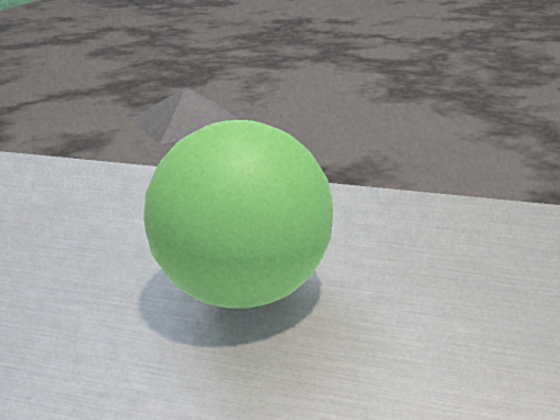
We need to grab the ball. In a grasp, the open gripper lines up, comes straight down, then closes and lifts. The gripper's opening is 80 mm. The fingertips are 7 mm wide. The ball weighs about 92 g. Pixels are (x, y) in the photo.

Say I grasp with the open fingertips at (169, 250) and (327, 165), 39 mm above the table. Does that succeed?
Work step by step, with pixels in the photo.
Way in: clear.
The fingers overlap it by 27 mm from their tips.
Width at the pads: 64 mm
Once gripped, the pads press on it about 15° from head-on.
Weight: about 92 g
Center of mass: (240, 214), 8 mm horizontally from the middle of where it's gripped
The pads can hold that.
Answer: Yes.
